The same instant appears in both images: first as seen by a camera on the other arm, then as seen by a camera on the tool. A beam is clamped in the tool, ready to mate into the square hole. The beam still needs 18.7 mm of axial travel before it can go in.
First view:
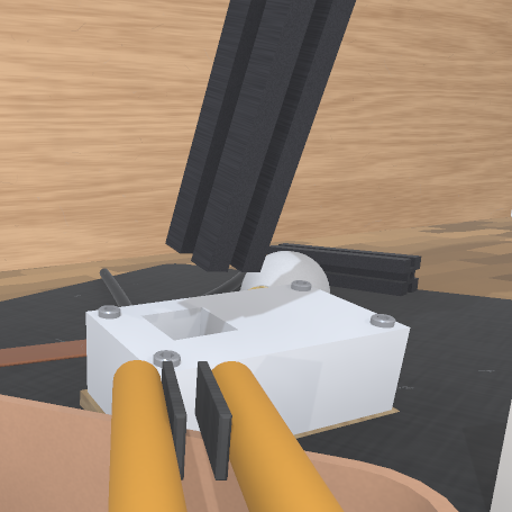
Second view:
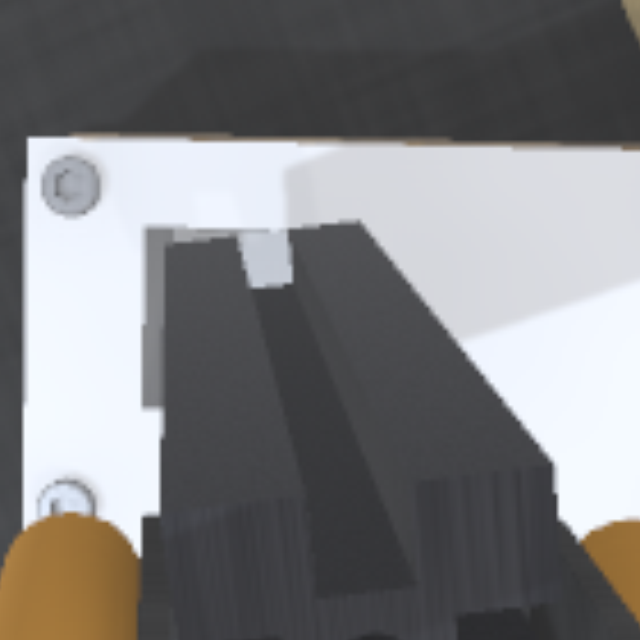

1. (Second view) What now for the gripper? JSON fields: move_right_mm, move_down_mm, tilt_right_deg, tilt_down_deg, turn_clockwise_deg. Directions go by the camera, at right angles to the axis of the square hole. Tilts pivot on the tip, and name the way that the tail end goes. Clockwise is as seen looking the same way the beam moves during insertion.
{"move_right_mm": -6.7, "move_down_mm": 0.0, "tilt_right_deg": -9, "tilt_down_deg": -9, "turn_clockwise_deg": 8}
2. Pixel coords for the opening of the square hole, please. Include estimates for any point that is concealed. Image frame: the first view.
(188, 322)
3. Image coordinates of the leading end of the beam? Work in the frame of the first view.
(212, 257)
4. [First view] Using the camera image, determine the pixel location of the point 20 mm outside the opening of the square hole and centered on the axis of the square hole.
(192, 255)
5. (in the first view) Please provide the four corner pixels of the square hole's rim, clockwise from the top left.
(141, 315), (201, 307), (238, 329), (173, 340)
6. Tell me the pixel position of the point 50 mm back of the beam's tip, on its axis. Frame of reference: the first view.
(271, 66)
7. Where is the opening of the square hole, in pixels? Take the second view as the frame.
(232, 321)
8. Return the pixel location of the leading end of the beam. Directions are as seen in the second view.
(273, 328)
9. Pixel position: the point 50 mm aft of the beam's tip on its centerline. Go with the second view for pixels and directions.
(310, 455)
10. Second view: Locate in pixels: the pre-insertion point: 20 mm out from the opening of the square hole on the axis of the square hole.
(207, 328)
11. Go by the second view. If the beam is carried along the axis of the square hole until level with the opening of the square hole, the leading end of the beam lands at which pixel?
(290, 321)
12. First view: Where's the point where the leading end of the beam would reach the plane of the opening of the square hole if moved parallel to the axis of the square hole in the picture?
(207, 319)
